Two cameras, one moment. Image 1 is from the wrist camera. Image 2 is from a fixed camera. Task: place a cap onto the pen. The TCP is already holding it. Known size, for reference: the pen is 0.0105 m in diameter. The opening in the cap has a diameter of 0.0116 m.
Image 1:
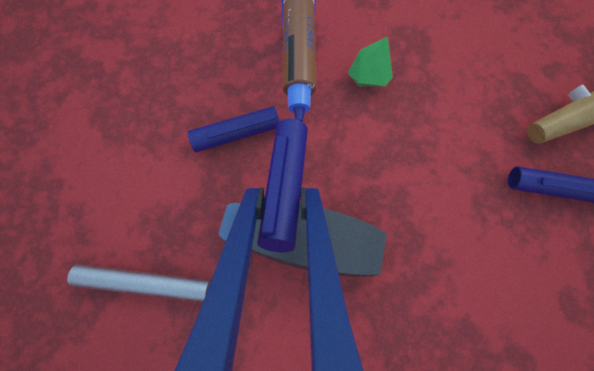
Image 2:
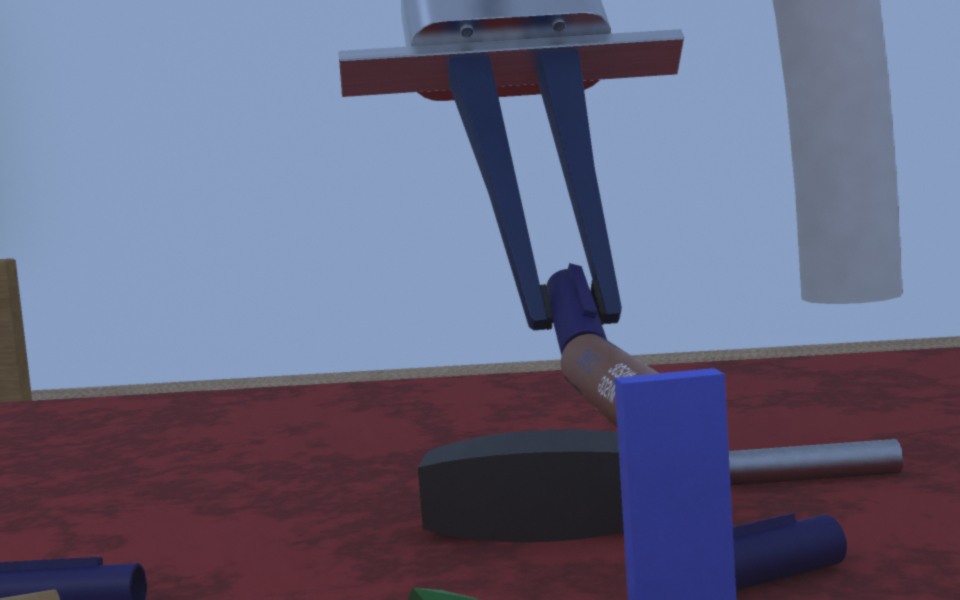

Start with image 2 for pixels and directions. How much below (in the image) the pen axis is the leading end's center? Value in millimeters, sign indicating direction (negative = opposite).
+0.3
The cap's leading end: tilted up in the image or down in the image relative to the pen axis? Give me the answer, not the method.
Down
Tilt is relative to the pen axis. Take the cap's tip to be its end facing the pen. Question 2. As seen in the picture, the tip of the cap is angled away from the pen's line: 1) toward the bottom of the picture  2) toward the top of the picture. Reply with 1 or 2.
1
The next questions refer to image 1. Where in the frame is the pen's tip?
(299, 121)
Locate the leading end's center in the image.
(292, 128)
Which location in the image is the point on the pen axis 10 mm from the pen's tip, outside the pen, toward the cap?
(299, 142)
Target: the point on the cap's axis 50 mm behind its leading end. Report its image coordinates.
(277, 235)
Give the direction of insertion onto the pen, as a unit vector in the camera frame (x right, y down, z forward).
[0.00, -0.96, 0.29]
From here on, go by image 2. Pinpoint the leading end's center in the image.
(585, 352)
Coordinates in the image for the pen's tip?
(577, 353)
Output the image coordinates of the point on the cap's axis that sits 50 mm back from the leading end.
(568, 293)
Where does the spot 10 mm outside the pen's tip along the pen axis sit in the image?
(570, 348)
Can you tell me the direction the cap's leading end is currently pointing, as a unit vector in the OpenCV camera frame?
[0.03, 0.34, -0.94]
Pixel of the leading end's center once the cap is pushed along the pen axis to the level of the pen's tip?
(588, 354)
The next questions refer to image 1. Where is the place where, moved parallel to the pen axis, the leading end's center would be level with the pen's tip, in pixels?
(292, 121)
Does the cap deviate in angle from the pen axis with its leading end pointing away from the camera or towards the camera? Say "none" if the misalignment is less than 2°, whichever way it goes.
Away
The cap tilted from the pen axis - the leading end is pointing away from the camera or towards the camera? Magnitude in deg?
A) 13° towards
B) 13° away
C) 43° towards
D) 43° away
B
